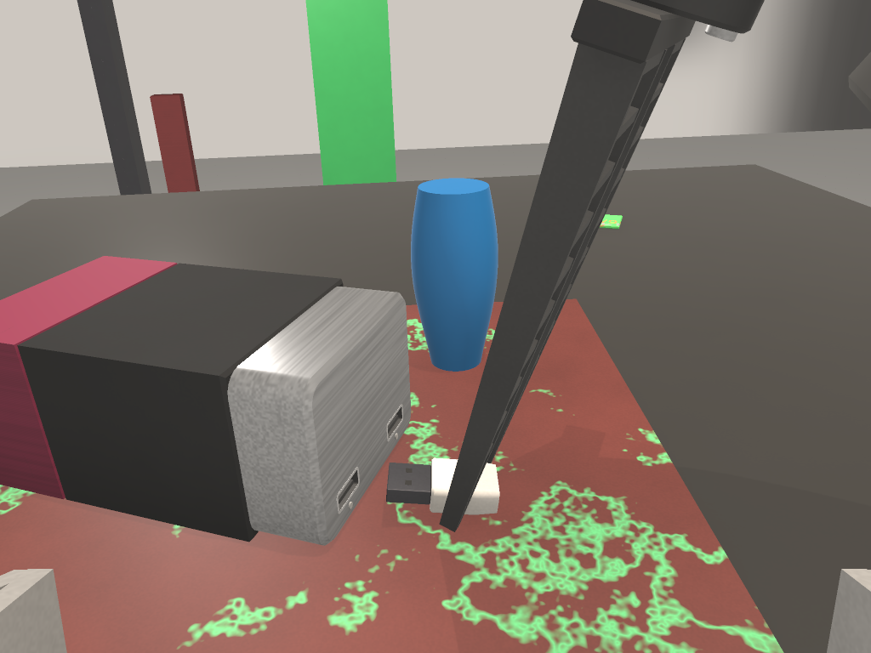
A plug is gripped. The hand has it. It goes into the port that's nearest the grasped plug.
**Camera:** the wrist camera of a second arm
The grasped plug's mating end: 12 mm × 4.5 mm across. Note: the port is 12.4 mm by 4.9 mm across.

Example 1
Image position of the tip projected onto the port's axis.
(379, 496)

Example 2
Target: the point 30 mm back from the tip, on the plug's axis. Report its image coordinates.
(495, 488)

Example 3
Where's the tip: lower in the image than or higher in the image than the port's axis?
Higher

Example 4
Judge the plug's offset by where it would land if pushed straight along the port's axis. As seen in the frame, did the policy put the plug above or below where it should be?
Above

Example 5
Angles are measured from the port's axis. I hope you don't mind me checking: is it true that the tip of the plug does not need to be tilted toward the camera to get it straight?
Yes

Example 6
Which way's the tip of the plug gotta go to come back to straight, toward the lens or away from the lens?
Away

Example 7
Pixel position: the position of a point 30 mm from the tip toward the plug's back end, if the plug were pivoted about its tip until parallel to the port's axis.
(493, 501)

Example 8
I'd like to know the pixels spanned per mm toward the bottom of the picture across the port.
3.8

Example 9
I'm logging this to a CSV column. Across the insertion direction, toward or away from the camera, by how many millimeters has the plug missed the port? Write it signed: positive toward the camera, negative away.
-3.9

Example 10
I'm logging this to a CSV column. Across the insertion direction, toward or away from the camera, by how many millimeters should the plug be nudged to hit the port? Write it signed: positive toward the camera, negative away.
3.9

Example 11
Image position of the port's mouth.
(348, 489)

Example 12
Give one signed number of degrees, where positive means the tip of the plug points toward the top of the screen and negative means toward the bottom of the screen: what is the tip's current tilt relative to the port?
-7

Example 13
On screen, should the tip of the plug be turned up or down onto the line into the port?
up

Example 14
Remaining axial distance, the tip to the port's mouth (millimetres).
9.3 mm

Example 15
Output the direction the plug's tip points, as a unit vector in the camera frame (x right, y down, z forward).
[-1.00, -0.07, -0.04]

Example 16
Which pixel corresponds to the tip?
(387, 481)

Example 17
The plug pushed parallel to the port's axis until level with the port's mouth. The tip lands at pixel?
(356, 475)
